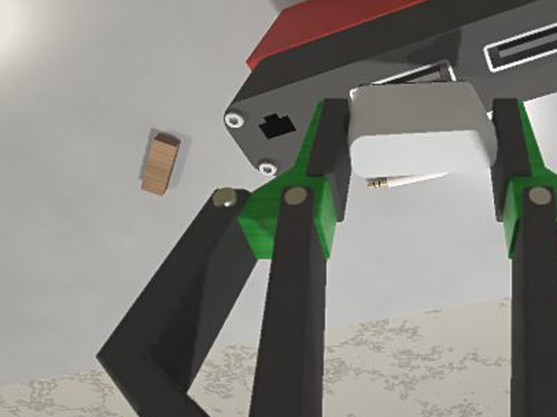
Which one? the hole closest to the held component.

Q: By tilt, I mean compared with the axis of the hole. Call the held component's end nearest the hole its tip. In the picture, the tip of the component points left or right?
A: left

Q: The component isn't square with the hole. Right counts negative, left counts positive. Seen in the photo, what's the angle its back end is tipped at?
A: -5°

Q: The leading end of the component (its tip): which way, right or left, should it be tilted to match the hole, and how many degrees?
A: Right, 5°

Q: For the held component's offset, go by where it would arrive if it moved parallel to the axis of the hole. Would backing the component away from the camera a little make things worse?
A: No

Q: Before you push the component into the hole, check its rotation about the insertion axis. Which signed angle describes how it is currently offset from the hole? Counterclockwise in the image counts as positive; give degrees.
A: -20°

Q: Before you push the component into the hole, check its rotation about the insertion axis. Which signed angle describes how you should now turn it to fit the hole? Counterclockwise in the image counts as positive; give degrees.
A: +20°

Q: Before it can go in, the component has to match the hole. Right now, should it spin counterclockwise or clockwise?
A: counterclockwise

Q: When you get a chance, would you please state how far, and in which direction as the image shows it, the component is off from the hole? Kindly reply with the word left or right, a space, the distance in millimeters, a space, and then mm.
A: right 3.5 mm

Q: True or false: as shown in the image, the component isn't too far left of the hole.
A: True

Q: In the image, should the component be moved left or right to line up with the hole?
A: Left

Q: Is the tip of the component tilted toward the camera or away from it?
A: away

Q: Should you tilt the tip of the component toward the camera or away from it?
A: toward
